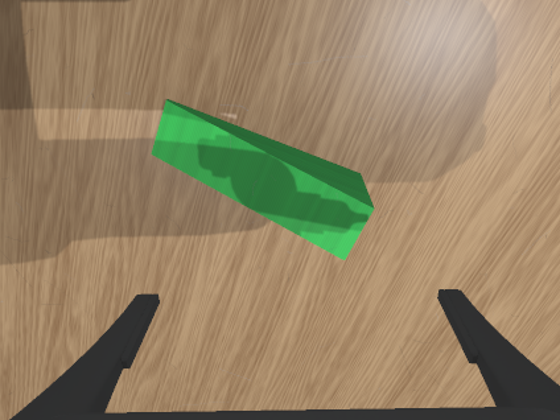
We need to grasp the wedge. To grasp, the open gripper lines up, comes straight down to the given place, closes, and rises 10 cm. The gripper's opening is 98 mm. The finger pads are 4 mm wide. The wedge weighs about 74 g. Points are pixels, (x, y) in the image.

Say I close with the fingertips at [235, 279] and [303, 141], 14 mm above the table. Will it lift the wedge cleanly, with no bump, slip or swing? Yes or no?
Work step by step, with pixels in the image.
Way in: clear.
The fingers overlap it by 14 mm from their tips.
Width at the pads: 32 mm
Once gripped, the pads press on it head-on.
Weight: about 74 g
Center of mass: [284, 183], 1 mm horizontally from the middle of where it's gripped
The pads can hold that.
Answer: Yes
